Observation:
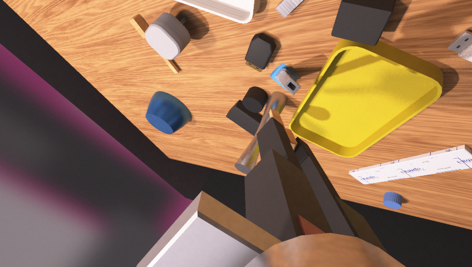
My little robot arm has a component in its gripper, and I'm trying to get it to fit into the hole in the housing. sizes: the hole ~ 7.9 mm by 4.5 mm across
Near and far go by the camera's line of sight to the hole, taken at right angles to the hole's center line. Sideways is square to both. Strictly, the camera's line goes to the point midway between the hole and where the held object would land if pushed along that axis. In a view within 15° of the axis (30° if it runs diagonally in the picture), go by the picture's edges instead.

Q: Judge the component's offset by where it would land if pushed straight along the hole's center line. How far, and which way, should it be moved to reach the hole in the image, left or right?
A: 25 mm right
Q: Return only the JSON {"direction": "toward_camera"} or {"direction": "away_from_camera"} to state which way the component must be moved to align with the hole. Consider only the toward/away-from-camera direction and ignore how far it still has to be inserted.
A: {"direction": "toward_camera"}
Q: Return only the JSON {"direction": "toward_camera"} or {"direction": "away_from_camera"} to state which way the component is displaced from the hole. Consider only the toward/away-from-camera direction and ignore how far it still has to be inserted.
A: {"direction": "away_from_camera"}
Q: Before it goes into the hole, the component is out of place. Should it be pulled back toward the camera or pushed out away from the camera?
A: Pulled back
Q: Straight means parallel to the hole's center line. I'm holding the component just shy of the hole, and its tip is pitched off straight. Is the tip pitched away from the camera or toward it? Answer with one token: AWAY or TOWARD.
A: AWAY
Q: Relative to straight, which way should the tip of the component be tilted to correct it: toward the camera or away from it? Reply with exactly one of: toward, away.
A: toward
